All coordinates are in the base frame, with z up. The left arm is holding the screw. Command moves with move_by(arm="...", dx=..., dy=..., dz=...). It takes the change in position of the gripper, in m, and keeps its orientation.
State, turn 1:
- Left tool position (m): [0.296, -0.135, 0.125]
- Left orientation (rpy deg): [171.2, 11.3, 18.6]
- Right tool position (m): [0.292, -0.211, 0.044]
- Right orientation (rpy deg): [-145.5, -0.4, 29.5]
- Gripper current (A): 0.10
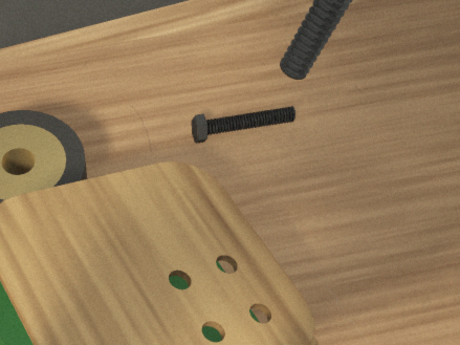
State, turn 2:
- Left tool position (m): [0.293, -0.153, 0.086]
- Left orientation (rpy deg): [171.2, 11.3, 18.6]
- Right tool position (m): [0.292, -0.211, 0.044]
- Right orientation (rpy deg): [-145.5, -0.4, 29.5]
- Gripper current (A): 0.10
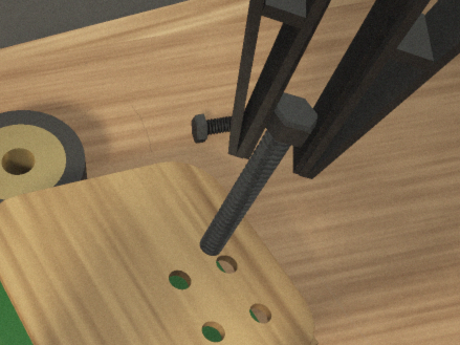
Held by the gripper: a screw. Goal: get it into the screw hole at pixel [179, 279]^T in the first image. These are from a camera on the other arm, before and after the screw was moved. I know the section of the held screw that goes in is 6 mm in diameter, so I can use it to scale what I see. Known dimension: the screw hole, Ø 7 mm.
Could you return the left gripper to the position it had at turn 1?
move_by(arm="left", dx=0.003, dy=0.018, dz=0.039)
